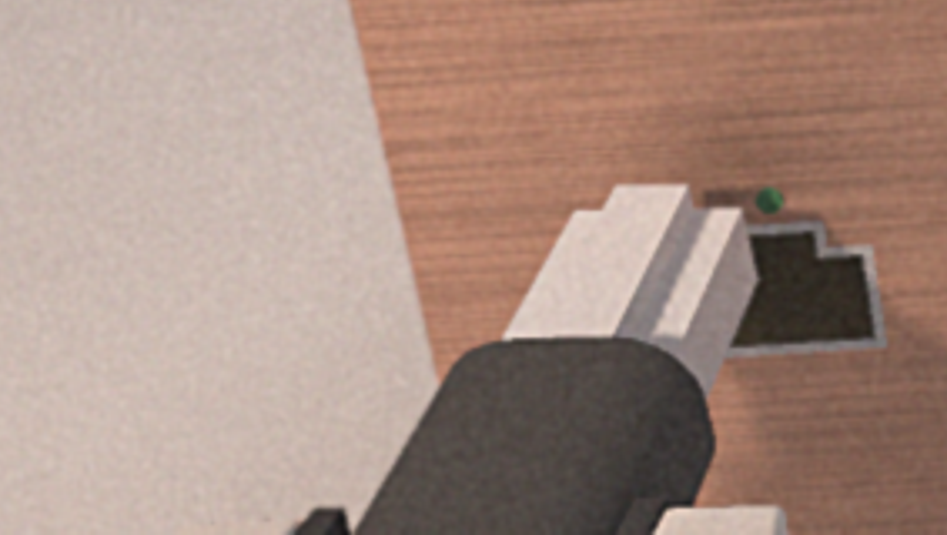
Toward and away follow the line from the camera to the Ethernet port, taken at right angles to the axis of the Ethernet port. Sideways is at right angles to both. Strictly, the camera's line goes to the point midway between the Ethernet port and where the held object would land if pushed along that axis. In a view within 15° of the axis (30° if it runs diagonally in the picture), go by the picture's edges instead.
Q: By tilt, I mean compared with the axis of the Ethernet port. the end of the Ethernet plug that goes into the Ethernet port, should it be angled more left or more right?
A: right
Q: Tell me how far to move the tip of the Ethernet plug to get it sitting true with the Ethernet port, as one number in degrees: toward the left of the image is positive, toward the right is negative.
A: -5.0°
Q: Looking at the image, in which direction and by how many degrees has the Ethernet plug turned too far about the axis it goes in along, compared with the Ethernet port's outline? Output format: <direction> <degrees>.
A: clockwise 2.3
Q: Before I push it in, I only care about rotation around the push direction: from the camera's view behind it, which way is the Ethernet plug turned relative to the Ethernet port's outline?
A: Clockwise
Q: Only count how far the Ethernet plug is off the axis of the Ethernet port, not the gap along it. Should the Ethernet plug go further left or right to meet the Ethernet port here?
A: right
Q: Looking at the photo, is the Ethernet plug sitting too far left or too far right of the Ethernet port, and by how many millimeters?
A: Too far left, 9.5 mm
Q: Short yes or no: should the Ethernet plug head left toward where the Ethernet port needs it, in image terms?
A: No
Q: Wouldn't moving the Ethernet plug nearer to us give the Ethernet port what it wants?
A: No
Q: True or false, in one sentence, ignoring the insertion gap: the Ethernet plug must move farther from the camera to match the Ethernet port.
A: True, it must move farther from the camera.
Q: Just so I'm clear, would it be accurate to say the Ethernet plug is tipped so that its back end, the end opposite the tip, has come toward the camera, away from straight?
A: No
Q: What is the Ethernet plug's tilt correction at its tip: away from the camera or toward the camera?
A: The tip needs 9.7° away from the camera.
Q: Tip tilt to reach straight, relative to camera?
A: 9.7° away from the camera.
